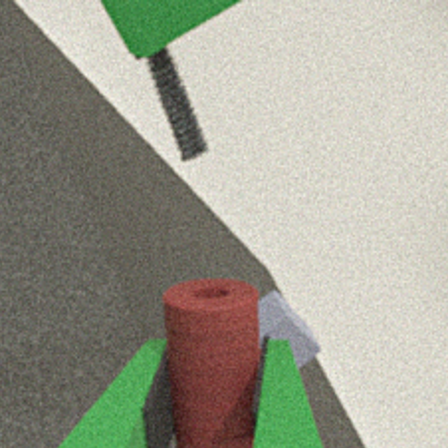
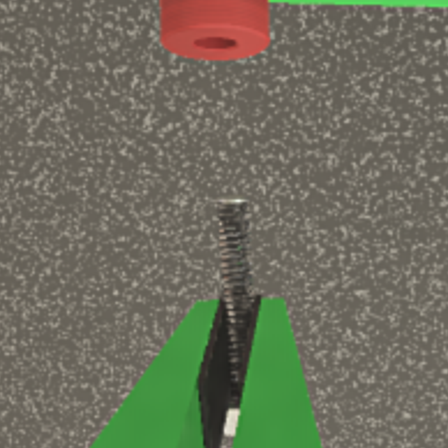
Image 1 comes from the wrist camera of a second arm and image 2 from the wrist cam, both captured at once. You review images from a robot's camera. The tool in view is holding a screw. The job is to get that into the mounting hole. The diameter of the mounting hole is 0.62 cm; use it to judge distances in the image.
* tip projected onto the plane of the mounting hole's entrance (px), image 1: [205, 295]

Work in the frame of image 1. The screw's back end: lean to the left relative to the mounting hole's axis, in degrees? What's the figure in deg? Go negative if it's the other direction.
18

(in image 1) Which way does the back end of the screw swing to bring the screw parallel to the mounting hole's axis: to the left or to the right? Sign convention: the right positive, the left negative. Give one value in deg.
18
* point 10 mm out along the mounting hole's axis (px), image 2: [217, 115]
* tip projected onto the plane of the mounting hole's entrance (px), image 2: [228, 46]
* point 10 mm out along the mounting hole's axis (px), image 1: [206, 230]
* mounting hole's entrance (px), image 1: [210, 292]
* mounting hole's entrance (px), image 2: [215, 44]
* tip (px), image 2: [231, 197]
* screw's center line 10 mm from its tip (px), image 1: [170, 88]
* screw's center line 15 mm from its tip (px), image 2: [238, 299]
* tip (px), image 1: [196, 156]

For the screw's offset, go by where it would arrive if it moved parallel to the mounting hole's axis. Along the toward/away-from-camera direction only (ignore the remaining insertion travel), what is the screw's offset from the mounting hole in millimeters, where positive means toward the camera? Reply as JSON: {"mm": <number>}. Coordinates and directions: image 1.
{"mm": 1.7}
